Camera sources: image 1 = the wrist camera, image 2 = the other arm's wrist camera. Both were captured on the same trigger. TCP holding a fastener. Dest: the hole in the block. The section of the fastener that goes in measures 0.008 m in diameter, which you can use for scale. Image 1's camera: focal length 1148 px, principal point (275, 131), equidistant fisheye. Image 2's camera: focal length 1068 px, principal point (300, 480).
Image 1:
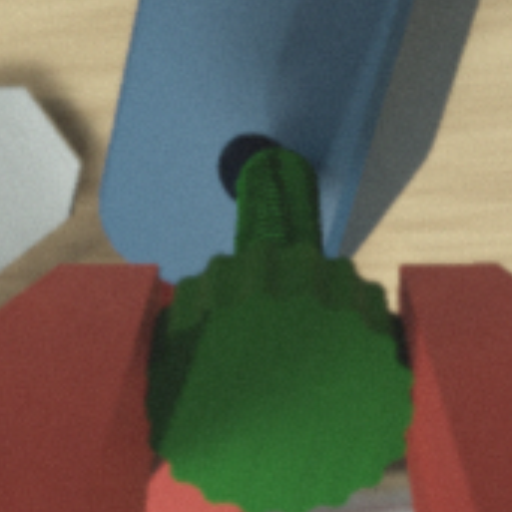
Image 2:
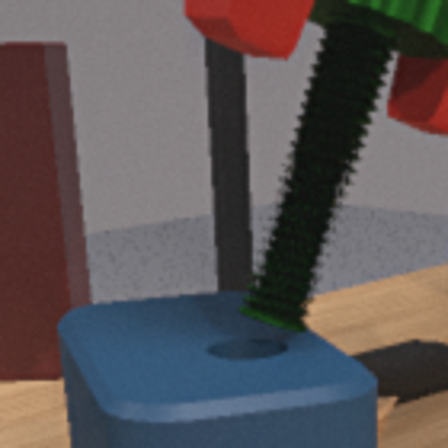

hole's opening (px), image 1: (256, 173)
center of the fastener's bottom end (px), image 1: (278, 182)
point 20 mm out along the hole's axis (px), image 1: (170, 249)
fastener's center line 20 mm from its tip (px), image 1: (278, 282)
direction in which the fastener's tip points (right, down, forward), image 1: [0.00, -0.37, 0.93]
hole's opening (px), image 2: (247, 348)
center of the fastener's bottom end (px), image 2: (271, 322)
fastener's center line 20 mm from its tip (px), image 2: (329, 136)
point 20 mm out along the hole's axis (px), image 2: (238, 152)
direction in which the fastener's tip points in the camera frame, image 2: [-0.30, 0.93, 0.21]
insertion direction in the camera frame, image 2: [0.02, 0.93, 0.38]
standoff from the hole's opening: 2.3 mm
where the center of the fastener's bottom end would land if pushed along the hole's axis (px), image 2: (272, 343)
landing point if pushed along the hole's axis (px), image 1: (286, 175)
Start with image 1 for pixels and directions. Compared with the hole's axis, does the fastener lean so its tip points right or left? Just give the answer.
left
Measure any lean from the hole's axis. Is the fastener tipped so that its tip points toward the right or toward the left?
Its tip points toward the left.
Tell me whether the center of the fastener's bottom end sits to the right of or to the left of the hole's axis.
right
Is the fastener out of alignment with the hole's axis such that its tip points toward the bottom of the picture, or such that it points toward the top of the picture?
up
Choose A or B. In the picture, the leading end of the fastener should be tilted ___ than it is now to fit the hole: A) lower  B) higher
A
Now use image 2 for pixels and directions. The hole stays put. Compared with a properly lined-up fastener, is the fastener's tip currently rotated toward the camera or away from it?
The tip is rotated 8° toward the camera.
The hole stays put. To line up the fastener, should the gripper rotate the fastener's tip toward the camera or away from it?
Rotate the tip 8° away from the camera.
